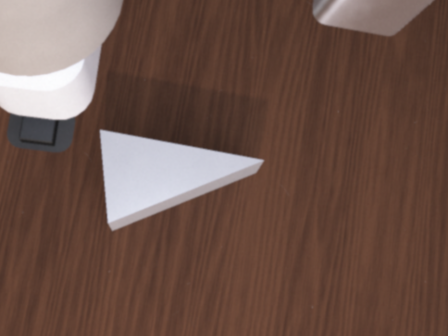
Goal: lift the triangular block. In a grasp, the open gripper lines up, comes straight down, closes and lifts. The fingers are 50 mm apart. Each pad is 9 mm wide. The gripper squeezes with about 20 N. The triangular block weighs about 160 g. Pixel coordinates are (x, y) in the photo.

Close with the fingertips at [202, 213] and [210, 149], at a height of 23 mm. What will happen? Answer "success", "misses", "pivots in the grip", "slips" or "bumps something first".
success
